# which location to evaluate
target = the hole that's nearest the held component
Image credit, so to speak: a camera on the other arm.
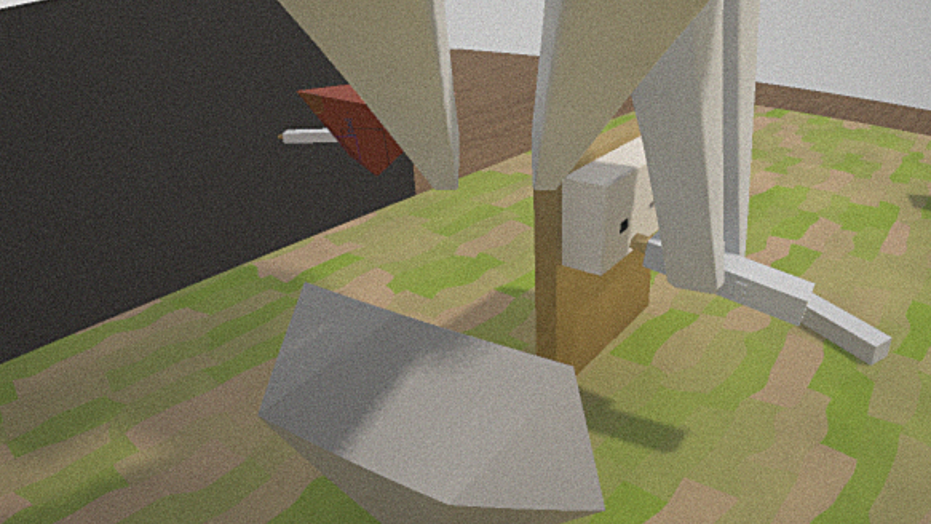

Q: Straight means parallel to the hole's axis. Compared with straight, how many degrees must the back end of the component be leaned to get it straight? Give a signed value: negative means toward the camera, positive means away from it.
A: -6°

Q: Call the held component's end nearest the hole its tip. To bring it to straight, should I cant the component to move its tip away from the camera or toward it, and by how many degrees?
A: Tip away from the camera, 6°

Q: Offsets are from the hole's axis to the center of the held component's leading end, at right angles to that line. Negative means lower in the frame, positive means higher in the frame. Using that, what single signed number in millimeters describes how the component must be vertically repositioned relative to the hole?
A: +2.8 mm

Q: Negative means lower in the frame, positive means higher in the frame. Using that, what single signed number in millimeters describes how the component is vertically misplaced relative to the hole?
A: -2.8 mm

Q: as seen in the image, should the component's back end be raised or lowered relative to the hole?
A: it should be raised.

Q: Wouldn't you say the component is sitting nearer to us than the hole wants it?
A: Yes
